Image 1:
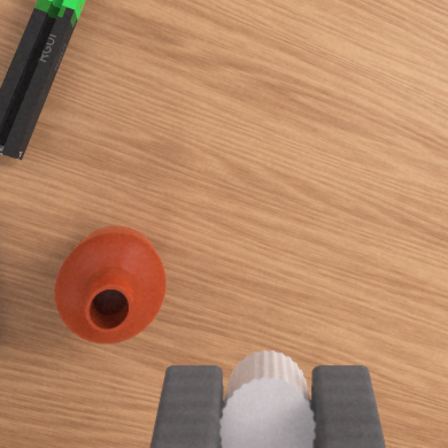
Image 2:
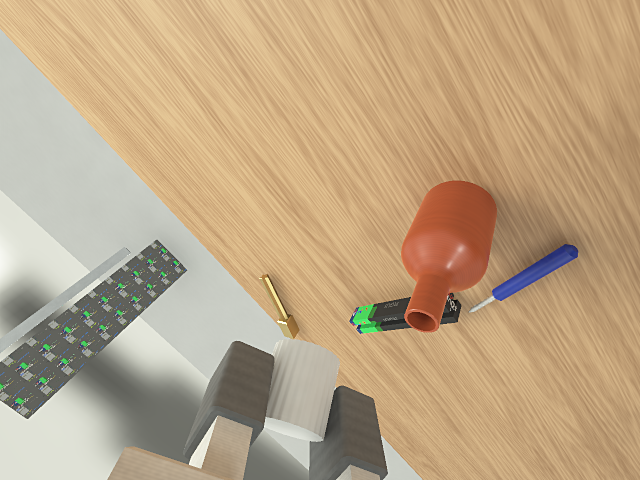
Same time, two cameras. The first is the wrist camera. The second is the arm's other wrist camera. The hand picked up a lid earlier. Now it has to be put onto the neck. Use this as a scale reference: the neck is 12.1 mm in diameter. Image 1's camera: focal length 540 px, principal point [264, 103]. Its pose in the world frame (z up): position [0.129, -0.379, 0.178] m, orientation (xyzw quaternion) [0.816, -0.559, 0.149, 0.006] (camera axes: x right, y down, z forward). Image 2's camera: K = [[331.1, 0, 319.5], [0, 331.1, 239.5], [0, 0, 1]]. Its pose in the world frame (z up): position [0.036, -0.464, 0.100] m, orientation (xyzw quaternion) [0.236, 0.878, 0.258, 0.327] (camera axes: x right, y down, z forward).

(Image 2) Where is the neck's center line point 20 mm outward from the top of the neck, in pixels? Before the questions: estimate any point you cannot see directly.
[405, 370]
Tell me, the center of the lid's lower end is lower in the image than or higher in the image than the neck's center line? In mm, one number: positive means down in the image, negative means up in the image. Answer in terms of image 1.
9.9
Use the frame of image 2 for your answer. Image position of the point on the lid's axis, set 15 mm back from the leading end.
[288, 420]
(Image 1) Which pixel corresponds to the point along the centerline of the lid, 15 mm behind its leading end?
[267, 424]
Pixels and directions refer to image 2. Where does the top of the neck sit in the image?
[421, 321]
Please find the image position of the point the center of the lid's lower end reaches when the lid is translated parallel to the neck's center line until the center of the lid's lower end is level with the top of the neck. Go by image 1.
[229, 341]
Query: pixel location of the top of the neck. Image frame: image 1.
[109, 309]
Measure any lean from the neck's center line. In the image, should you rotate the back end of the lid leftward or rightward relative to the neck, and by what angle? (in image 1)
Rightward, 14°
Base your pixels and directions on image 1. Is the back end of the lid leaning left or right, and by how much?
Left, 14°
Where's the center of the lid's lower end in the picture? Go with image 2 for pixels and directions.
[307, 354]
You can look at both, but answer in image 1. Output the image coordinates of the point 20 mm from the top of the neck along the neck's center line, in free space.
[107, 327]
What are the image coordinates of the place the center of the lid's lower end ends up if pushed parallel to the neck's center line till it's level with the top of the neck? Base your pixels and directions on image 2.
[366, 251]
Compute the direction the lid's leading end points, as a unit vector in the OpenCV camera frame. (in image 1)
[0.00, 0.17, 0.99]
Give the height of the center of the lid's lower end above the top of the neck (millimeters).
40.1 mm
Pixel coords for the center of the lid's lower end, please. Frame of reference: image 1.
[267, 393]
